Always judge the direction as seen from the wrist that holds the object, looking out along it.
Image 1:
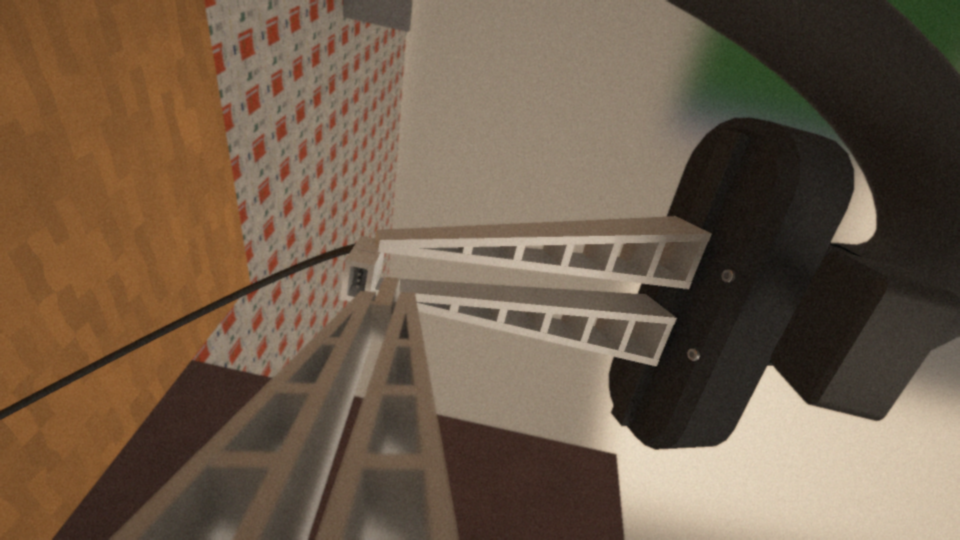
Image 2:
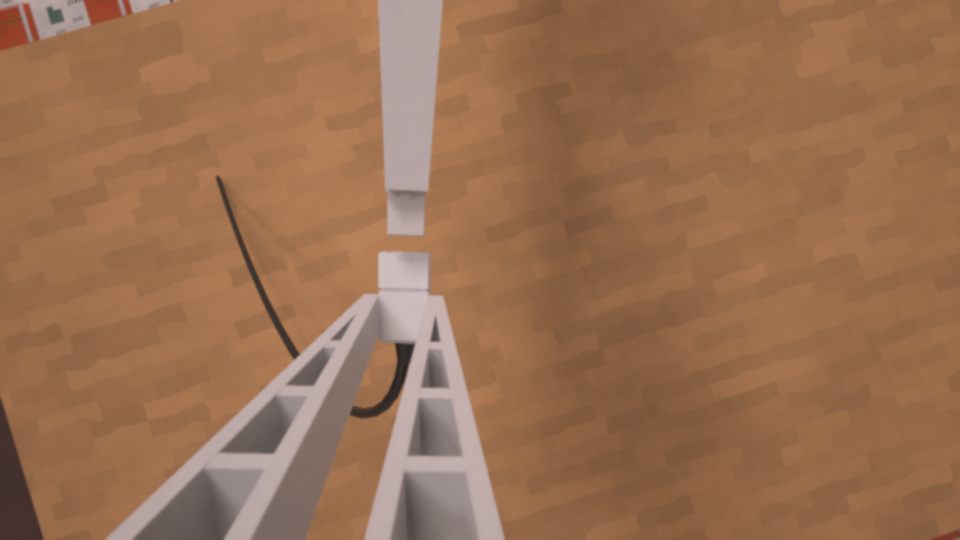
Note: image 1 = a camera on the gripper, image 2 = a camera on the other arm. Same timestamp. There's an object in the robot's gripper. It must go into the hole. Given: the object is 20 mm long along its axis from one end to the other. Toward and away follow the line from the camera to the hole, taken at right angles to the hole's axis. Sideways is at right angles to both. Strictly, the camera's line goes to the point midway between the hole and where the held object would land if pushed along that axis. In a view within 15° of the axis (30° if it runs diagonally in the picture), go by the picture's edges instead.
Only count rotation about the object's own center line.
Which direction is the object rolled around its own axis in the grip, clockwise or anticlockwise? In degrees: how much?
Clockwise, 3°
